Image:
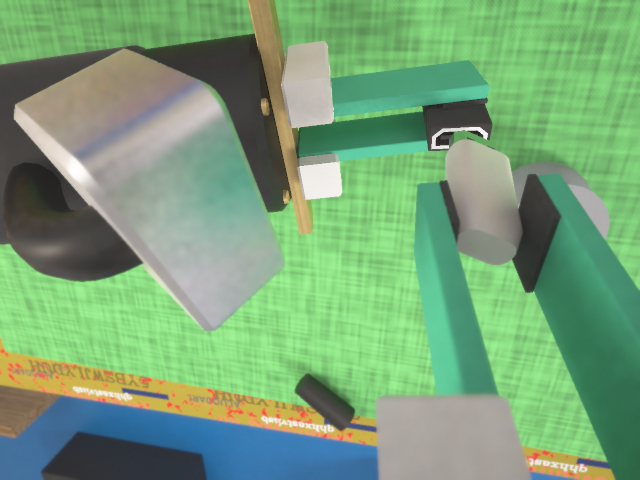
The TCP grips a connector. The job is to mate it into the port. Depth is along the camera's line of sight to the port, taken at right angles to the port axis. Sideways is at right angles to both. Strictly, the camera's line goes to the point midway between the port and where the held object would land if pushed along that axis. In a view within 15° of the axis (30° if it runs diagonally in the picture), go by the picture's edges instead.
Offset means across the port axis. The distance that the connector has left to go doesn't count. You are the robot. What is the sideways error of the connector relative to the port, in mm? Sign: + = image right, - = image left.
+4 mm

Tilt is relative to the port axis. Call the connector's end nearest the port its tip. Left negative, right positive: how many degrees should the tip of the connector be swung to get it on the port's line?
-6°

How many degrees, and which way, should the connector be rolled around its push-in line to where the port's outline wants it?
25° counterclockwise.

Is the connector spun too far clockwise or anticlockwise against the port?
clockwise

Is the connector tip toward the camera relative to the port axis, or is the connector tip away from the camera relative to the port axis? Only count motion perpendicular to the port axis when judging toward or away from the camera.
Toward

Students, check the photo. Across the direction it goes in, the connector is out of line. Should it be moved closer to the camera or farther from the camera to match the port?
Farther

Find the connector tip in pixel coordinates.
x=475, y=142

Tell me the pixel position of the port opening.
x=459, y=138

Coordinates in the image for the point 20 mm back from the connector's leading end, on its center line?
x=479, y=183

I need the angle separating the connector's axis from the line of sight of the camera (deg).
30

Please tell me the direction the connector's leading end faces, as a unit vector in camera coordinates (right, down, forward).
[0.23, -0.68, 0.69]

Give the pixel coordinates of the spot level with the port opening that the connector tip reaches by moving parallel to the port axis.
x=469, y=123

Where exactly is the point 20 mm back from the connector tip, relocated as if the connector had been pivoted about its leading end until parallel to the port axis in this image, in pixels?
x=488, y=184
